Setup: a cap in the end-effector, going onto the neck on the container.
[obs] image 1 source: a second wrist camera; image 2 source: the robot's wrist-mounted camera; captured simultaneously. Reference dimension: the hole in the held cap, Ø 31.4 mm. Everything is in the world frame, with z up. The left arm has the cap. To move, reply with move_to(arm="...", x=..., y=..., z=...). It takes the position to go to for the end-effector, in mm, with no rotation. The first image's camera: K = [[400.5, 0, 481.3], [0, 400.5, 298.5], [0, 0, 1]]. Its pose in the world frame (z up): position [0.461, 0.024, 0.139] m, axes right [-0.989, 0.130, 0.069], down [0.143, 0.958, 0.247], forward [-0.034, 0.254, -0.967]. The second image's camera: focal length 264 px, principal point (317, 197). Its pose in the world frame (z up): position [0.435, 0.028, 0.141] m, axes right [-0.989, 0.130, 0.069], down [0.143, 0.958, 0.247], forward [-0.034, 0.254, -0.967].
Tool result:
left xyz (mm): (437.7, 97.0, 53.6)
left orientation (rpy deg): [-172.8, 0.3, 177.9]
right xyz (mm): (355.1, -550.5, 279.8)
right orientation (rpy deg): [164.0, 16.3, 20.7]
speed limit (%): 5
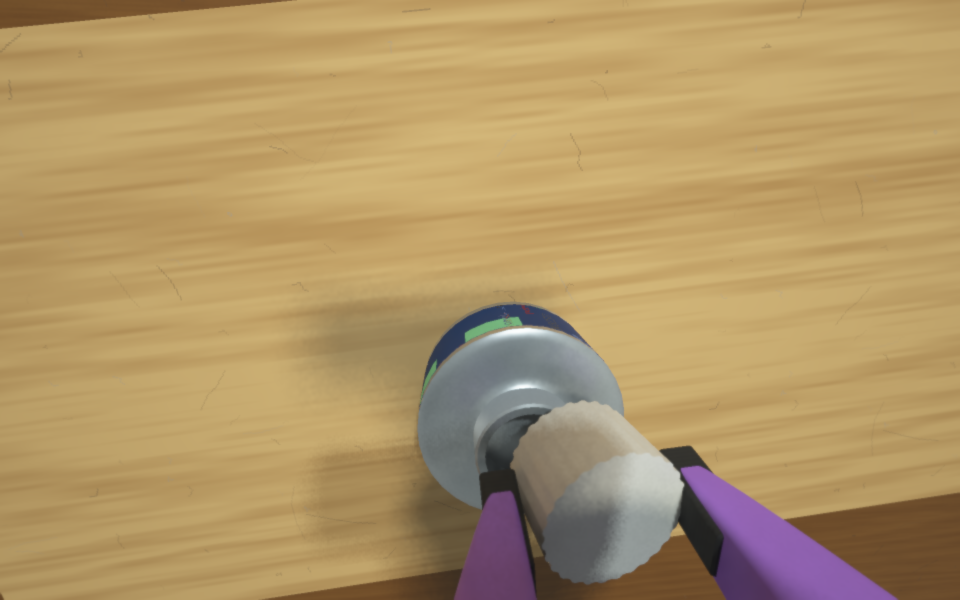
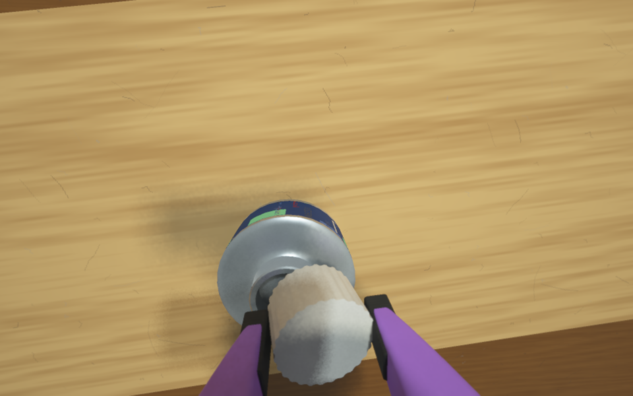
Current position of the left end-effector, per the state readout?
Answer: (437.7, 97.0, 53.6)
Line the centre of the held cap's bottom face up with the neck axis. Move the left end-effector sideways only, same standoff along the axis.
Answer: move_to(arm="left", x=448.2, y=96.5, z=53.6)
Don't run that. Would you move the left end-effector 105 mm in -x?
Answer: move_to(arm="left", x=332.7, y=97.0, z=53.6)
